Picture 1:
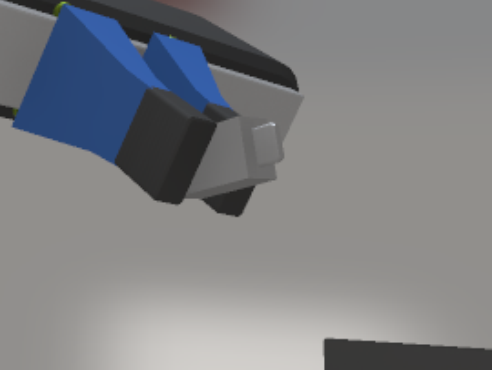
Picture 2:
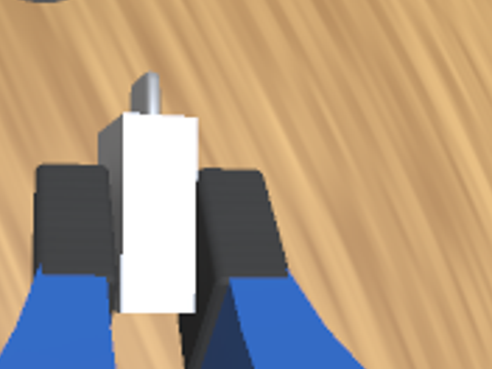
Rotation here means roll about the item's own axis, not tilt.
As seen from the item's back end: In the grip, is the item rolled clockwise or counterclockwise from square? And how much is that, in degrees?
Clockwise, 7°
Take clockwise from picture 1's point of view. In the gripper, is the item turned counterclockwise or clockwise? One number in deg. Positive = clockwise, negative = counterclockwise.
-7
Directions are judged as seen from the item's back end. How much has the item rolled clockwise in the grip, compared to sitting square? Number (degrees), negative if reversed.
7
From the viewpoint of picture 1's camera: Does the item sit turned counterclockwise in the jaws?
Yes
